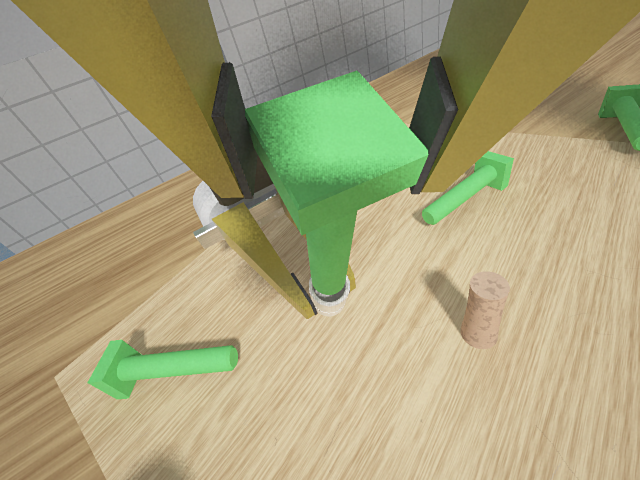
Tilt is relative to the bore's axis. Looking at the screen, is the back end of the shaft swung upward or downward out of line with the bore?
upward
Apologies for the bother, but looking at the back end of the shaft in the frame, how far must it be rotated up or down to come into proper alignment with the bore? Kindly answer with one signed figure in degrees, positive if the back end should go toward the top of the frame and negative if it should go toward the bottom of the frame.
-5.9°
